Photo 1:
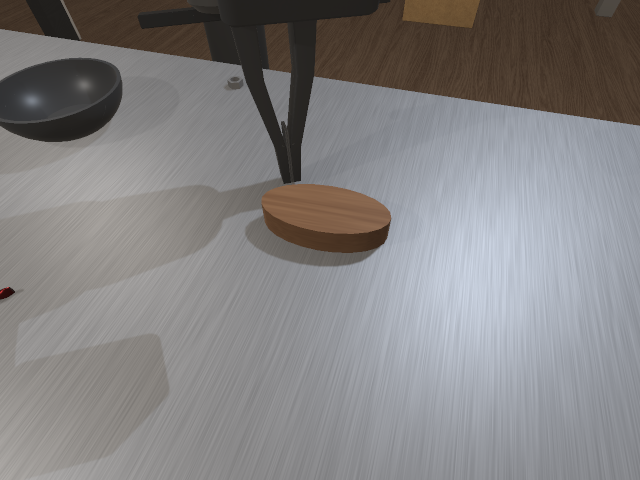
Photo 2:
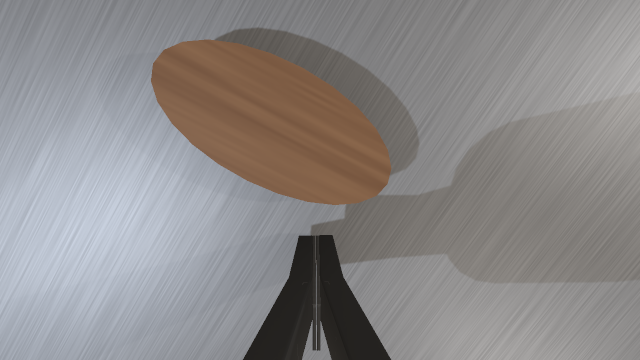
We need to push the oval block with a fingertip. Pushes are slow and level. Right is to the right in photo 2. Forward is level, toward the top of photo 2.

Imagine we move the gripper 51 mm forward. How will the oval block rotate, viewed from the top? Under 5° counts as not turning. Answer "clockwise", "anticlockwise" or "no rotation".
anticlockwise

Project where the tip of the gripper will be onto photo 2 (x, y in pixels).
[316, 117]
